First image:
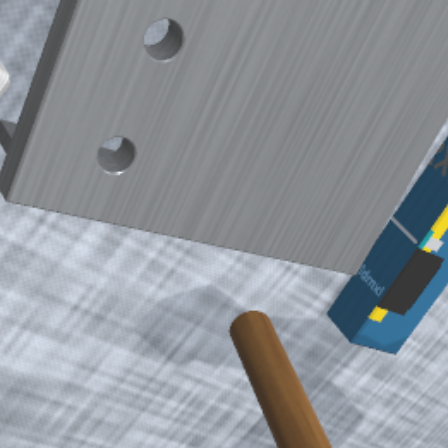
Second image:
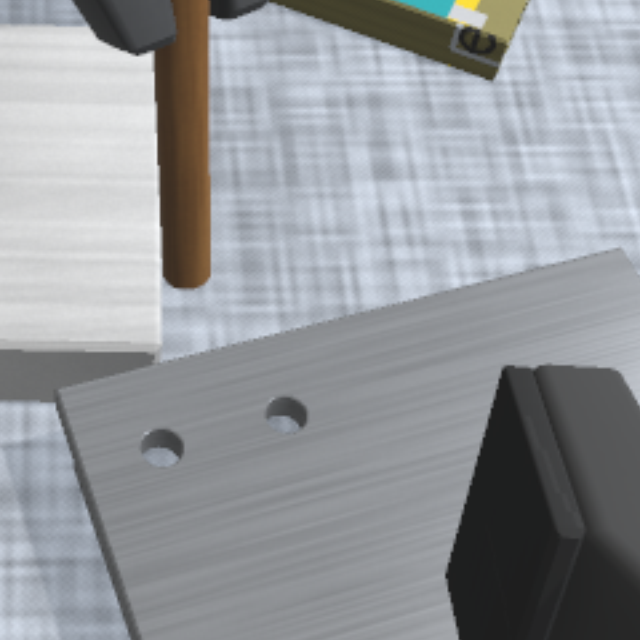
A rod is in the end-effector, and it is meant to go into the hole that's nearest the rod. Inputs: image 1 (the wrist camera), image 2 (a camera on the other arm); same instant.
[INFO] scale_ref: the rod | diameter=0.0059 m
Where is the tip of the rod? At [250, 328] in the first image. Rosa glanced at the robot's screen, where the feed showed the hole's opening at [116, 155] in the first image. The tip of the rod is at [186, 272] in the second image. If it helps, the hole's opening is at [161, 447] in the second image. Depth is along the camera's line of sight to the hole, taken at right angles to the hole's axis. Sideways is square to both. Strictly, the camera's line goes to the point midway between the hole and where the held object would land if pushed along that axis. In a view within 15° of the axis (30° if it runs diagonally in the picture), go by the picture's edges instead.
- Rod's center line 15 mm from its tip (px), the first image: [282, 398]
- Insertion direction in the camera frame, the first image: [-0.51, -0.65, 0.56]
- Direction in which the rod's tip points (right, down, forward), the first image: [-0.34, -0.65, 0.68]
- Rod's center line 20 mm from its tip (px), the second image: [183, 144]
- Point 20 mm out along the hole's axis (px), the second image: [169, 379]
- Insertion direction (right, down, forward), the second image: [-0.04, 0.52, 0.85]
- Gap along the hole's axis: 47.4 mm
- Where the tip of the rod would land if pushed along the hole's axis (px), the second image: [164, 455]
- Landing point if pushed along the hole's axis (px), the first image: [124, 157]
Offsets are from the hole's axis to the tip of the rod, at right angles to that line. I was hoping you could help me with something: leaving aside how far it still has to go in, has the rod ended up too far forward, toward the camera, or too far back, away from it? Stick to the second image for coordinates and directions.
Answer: forward
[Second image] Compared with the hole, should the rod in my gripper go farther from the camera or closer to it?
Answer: It should go farther from the camera.
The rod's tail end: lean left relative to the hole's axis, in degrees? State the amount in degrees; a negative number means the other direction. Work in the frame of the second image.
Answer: +6
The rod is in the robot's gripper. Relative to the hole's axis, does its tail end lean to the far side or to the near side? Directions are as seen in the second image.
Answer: Far side
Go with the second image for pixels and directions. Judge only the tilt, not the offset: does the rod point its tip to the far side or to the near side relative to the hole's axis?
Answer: Near side
